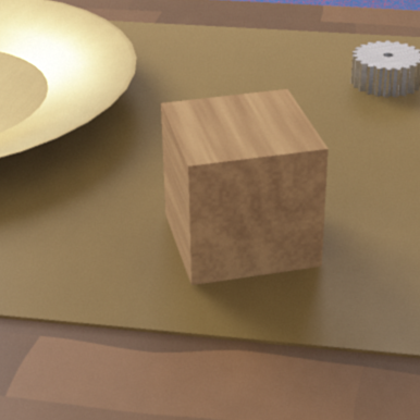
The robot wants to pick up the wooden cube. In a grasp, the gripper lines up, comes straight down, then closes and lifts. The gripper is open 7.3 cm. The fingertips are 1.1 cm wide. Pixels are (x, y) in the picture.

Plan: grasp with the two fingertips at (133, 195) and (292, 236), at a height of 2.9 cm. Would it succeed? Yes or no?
No
